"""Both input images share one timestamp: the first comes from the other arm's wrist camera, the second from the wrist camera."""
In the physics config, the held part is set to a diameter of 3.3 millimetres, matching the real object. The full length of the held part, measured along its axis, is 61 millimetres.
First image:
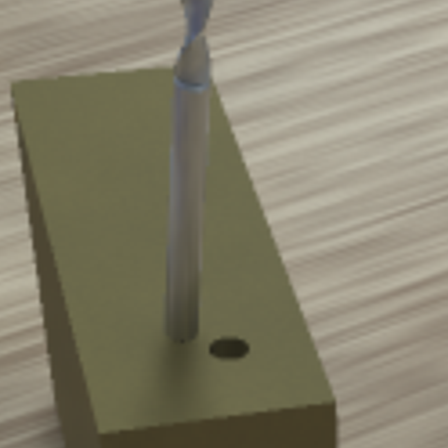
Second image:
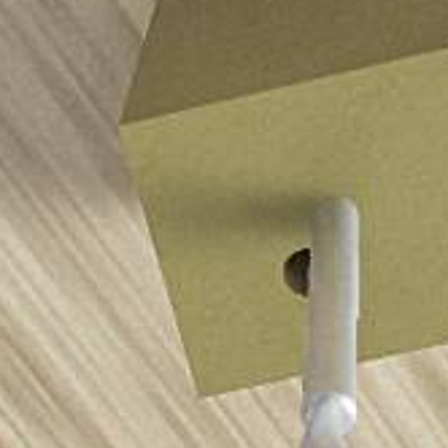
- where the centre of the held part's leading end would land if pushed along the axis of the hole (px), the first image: (181, 336)
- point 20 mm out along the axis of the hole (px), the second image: (313, 388)
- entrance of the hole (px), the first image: (229, 348)
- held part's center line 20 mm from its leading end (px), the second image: (330, 353)
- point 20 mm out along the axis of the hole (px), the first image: (216, 161)

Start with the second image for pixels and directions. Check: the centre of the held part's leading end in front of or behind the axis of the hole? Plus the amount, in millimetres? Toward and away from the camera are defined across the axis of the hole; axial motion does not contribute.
4.5 mm in front

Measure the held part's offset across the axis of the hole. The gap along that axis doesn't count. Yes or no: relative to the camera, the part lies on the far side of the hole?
No

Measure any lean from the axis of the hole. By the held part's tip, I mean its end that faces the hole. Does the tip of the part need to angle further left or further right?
Further left

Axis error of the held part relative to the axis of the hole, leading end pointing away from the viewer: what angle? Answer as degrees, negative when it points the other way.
-6

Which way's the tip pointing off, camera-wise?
Toward the camera.
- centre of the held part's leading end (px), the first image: (181, 334)
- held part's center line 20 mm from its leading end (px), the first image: (189, 153)
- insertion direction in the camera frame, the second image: [-0.02, -0.43, 0.90]
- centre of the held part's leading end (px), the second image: (335, 214)
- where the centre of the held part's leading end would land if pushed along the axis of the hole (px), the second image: (335, 212)

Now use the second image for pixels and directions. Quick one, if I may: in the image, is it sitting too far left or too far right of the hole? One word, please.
right

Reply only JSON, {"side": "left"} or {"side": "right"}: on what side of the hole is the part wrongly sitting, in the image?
{"side": "right"}
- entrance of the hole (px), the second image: (308, 272)

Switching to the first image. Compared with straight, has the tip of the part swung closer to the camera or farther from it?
farther

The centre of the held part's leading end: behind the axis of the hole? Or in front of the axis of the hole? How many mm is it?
2.4 mm behind

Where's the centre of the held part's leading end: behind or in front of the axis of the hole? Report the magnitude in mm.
2.4 mm behind
